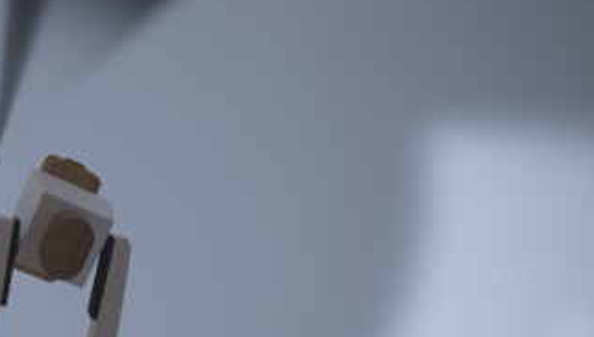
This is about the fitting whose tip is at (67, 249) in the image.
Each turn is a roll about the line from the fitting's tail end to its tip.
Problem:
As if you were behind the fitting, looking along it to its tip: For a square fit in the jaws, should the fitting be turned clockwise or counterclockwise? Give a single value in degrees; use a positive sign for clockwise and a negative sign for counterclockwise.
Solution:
13
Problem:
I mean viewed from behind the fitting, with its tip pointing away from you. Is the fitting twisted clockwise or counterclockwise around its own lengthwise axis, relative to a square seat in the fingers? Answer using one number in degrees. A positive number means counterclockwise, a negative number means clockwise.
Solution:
13
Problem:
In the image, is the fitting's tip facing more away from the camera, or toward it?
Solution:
toward
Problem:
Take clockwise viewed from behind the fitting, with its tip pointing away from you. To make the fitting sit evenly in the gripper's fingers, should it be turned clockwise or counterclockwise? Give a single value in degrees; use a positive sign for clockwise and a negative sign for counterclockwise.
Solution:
13
